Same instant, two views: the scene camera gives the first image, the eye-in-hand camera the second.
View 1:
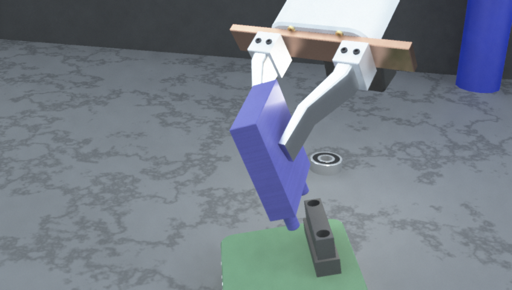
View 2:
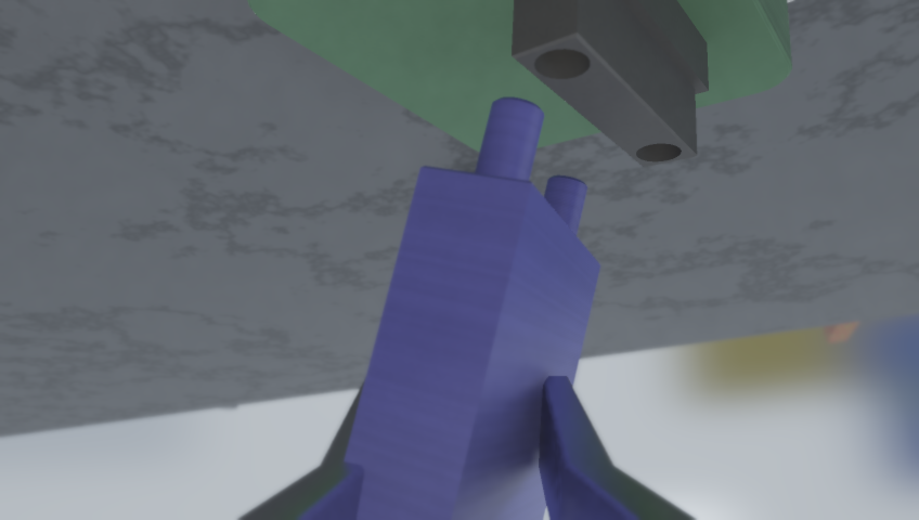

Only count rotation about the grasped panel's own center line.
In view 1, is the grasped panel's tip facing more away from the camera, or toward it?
away
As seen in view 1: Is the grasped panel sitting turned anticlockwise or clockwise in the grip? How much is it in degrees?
anticlockwise, 20°
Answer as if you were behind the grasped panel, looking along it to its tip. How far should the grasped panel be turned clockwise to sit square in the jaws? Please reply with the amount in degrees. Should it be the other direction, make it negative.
20
